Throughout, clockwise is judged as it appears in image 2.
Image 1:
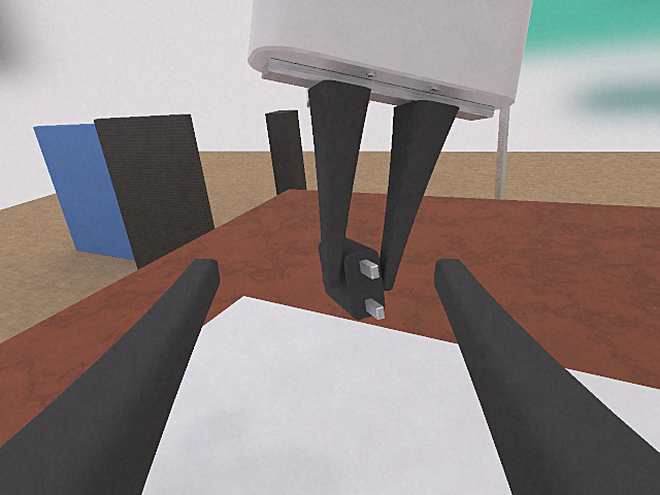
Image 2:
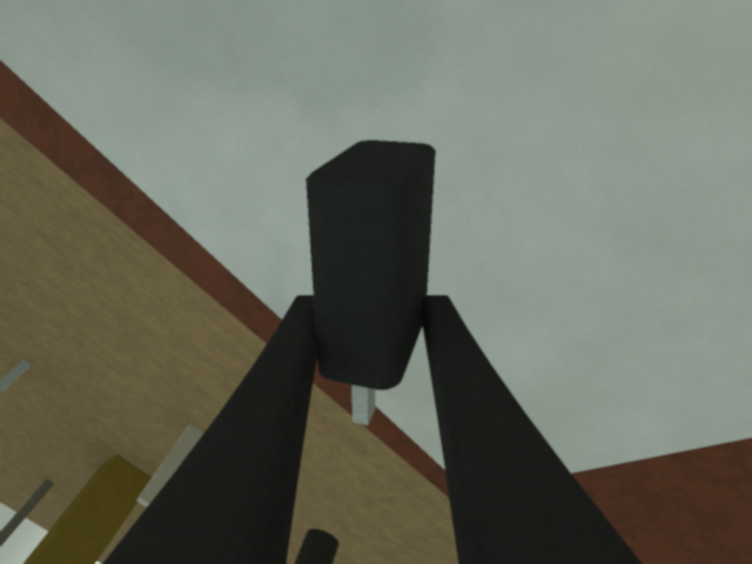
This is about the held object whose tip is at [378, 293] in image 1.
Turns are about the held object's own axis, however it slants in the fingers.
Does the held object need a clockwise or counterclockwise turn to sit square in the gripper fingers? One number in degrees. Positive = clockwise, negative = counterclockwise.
-16.6

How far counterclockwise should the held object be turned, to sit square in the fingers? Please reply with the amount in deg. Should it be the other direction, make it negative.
16.6
